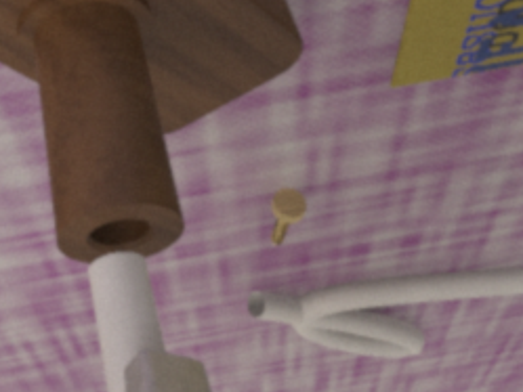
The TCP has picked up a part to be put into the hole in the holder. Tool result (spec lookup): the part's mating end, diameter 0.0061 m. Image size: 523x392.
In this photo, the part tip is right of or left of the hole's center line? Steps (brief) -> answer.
Tip at x=117, y=266, hole at x=120, y=235
Gap along the axis ≈ 3.5 mm
Pushed straight in, it lands at x=112, y=235
Its miss has a component of 8.7 px left
Scale that way ≈ 9.36 px/mm
Offset = 8.7 / 9.36 = 0.9 mm
=> Left
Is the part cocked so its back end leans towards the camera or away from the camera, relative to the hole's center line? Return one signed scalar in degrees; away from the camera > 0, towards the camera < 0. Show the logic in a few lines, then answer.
Tip at x=117, y=266
10 mm back along its center line: x=136, y=367
If it were straight, that would be at x=134, y=369
The difference has a component of 1.6 px towards the camera
At about 3.5 px/mm, that's 1.6 / 3.5 = 0.5 mm
Its back end leans asin(0.5 / 10) = 3° that way, so its tip points away from the camera
=> -3
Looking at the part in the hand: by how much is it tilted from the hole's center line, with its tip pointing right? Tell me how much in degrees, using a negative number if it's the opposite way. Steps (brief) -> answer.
Tip at x=117, y=266
10 mm back along its center line: x=136, y=367
If it were straight, that would be at x=134, y=369
The difference has a component of 2.6 px right
At about 10.51 px/mm, that's 2.6 / 10.51 = 0.2 mm
Its back end leans asin(0.2 / 10) = 1° that way, so its tip points left
=> -1
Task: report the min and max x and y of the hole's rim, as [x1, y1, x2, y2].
[90, 221, 150, 249]
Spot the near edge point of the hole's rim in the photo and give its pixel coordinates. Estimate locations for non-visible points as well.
x=118, y=222
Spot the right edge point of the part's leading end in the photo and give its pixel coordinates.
x=145, y=261
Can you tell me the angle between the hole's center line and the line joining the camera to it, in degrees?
65°
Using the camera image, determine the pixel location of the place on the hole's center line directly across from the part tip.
x=126, y=267
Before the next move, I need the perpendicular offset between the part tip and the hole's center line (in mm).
1.1 mm
